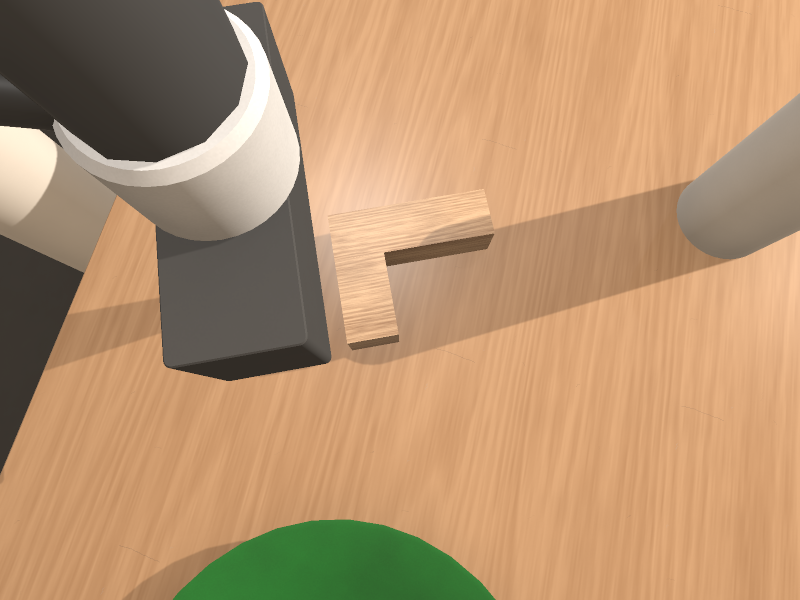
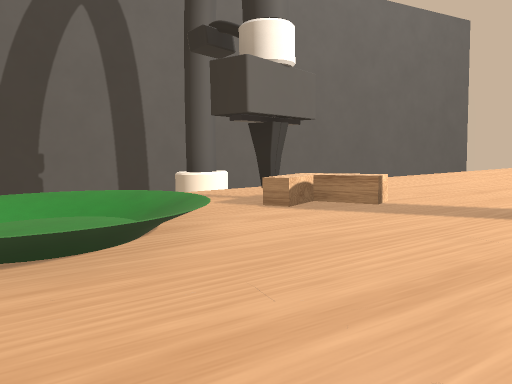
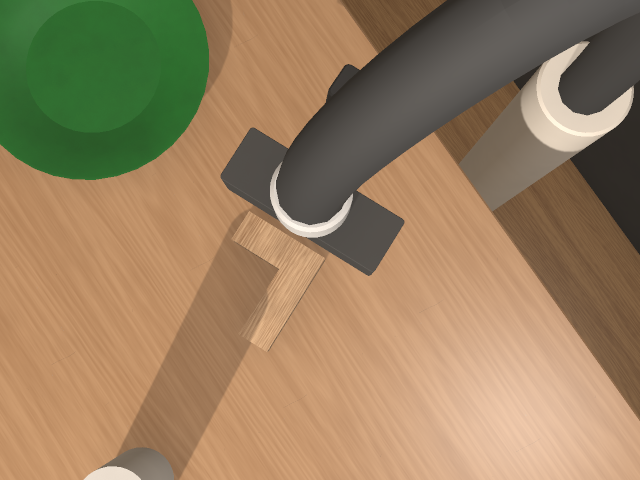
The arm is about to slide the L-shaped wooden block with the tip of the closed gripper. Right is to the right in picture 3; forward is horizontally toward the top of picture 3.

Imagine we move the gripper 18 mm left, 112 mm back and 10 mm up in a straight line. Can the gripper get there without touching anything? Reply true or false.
false
